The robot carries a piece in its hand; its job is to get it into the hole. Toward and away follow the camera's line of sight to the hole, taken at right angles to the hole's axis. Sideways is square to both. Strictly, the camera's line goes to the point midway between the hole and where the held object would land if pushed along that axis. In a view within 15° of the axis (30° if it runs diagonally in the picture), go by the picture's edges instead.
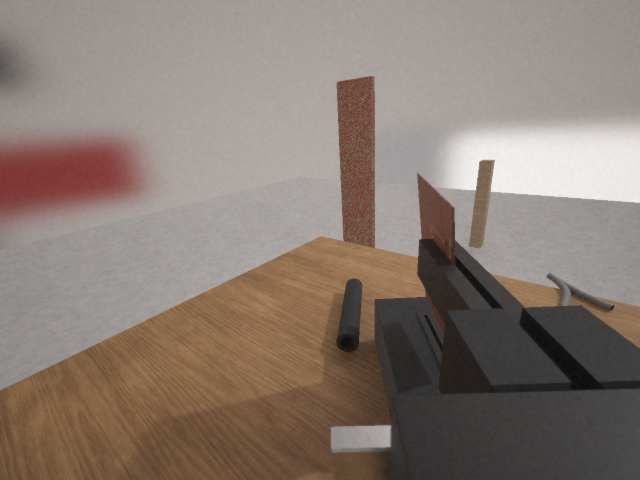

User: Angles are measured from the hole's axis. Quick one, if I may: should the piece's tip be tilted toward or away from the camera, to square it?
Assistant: Toward
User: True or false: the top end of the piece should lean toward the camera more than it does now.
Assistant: False
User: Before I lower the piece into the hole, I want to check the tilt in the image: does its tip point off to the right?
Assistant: Yes
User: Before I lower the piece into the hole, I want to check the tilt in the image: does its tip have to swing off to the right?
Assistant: No
